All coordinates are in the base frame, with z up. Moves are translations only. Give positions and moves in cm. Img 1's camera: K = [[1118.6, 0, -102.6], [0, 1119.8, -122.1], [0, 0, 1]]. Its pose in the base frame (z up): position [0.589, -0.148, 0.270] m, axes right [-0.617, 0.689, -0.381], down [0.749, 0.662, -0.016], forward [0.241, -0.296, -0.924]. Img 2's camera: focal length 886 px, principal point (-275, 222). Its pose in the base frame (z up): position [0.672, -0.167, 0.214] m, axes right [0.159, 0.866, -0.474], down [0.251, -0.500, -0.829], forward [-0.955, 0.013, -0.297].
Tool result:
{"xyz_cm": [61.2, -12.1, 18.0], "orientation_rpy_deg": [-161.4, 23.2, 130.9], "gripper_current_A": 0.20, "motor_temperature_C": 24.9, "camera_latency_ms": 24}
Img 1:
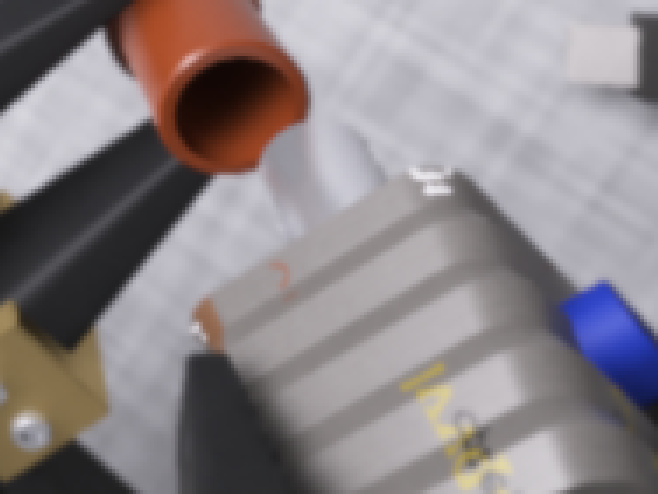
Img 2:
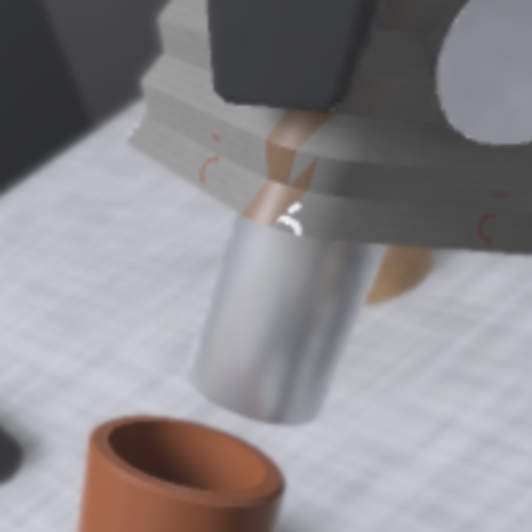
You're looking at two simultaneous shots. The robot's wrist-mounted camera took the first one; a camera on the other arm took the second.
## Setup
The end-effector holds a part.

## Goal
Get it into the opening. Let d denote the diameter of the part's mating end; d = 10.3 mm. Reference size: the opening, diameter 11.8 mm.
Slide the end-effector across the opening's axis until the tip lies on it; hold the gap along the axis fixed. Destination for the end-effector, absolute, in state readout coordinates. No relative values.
[61.4, -12.7, 18.3]
